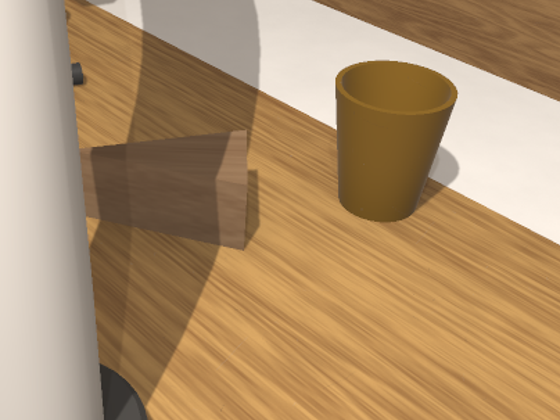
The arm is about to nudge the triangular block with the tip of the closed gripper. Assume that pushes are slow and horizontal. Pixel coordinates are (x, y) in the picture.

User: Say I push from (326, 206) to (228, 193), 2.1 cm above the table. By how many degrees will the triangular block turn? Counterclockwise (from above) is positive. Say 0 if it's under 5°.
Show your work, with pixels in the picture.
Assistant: In the picture, it goes mostly left.
The center of mass is at (186, 186).
The push's line passes through the center of mass.
Pushing left, through the center of mass, slides it with almost no turn.
Answer: 0
